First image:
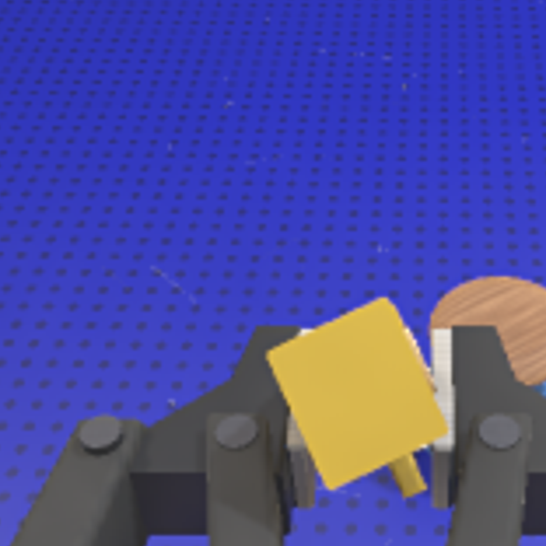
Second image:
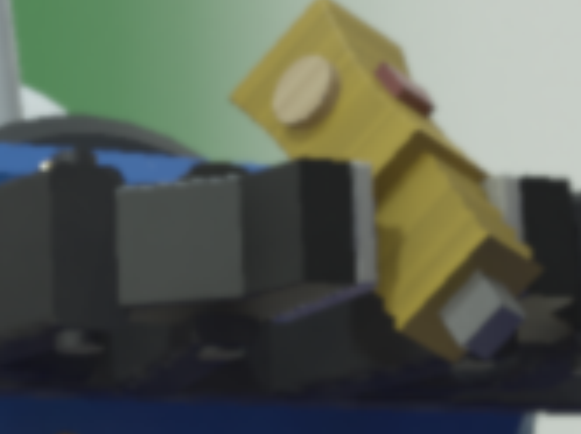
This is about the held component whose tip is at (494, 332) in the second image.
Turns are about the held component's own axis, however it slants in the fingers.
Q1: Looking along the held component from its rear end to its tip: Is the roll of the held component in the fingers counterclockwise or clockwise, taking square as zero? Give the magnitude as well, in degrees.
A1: 25 degrees counterclockwise

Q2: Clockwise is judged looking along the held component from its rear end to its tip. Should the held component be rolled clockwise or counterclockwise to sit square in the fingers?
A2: Clockwise
